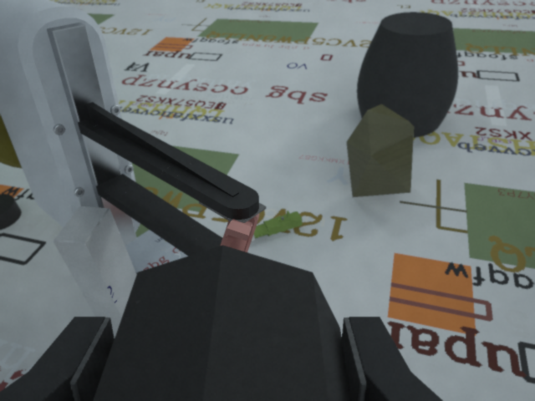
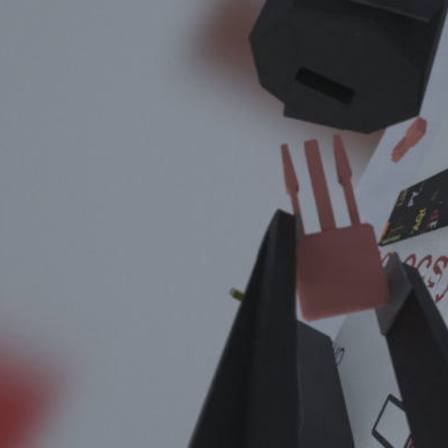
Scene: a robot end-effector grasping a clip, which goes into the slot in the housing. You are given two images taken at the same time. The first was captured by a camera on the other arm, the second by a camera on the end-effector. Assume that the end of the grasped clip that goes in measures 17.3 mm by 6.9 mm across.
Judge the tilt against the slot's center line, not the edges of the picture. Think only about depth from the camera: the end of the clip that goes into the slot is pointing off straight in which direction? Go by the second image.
Toward the camera
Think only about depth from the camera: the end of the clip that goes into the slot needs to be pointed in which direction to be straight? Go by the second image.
Away from the camera
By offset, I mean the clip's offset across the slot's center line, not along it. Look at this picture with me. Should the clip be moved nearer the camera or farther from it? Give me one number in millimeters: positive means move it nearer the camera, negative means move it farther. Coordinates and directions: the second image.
-5.9 mm
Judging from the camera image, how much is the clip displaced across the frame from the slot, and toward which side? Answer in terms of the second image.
1.6 mm toward the right
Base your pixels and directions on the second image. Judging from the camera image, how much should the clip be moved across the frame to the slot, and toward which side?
1.6 mm toward the left
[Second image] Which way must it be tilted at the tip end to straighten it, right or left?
right
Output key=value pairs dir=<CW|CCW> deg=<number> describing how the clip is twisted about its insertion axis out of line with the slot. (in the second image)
dir=CCW deg=18.2
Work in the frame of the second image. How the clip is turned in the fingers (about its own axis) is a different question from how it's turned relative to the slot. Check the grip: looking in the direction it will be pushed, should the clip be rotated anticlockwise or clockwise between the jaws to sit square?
It should be rotated clockwise between the jaws.
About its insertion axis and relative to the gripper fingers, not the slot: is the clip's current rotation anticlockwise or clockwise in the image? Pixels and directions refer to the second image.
anticlockwise
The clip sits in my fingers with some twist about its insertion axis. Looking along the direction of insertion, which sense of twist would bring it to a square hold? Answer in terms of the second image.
Clockwise
